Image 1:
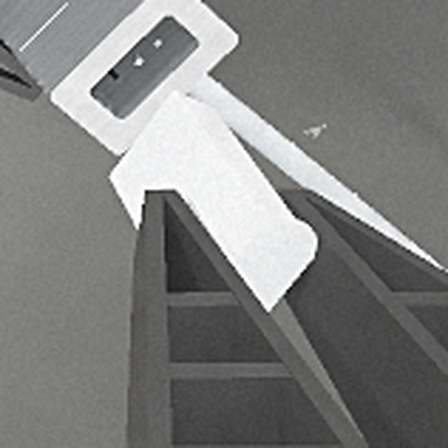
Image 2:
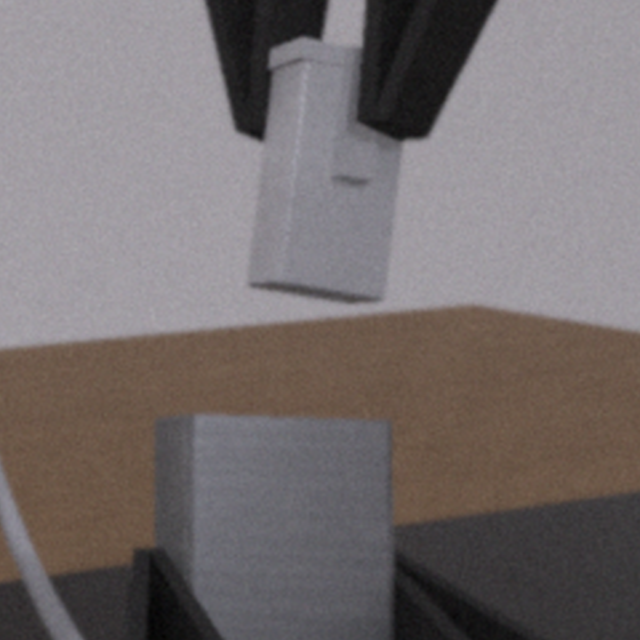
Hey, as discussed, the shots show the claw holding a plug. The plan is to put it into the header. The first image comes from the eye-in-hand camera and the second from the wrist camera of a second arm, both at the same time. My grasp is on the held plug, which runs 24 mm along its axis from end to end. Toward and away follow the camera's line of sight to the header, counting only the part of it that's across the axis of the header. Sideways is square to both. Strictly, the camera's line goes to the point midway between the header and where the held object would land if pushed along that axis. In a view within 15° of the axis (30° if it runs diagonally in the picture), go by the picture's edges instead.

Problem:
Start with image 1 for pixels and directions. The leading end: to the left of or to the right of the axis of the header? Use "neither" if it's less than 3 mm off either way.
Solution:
left

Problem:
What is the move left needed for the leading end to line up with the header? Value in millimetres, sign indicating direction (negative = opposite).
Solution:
-4.3

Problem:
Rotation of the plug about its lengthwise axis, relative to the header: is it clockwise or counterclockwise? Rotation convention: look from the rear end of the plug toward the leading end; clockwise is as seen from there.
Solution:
counterclockwise

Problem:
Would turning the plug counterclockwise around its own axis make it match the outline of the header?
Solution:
no

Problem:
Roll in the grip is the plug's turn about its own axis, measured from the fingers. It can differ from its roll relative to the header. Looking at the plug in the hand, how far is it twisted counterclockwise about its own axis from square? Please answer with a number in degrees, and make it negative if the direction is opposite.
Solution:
-27

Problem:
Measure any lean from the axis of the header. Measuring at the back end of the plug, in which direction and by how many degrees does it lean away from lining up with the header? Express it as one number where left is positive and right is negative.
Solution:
+6°
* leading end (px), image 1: (161, 143)
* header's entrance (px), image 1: (144, 67)
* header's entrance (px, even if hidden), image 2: (267, 419)
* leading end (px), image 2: (314, 294)
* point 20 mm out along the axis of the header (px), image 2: (266, 220)
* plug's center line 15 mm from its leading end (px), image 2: (332, 145)
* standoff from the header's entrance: 12.5 mm
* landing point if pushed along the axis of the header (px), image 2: (315, 420)
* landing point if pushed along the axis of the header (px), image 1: (111, 89)
